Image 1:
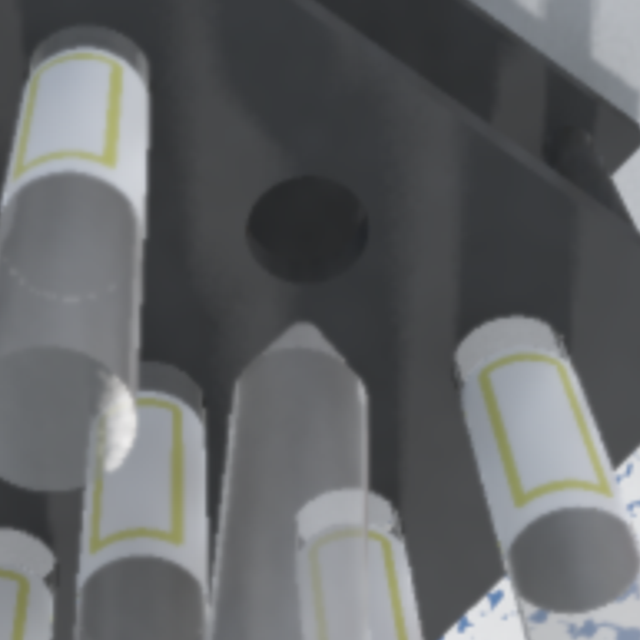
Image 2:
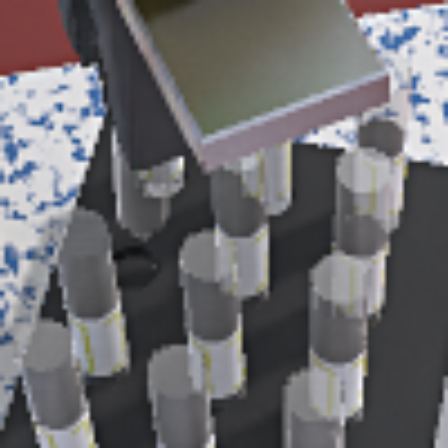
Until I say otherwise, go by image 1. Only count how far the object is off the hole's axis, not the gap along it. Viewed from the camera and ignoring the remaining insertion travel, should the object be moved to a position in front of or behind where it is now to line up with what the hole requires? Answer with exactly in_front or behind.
in_front
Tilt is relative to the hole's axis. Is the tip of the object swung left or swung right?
It's swung right.
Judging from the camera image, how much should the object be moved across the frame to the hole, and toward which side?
1.3 mm toward the right
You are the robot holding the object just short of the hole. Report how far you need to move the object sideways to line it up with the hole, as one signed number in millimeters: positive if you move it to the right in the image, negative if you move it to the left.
+1.3 mm
